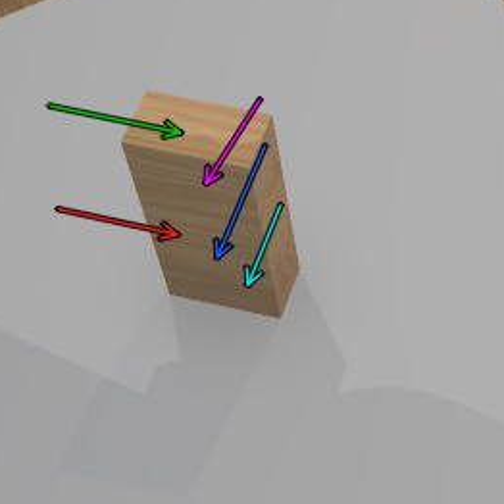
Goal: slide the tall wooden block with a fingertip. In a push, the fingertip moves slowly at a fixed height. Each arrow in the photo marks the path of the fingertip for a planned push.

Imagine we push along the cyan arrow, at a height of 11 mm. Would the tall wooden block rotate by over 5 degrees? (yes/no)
yes
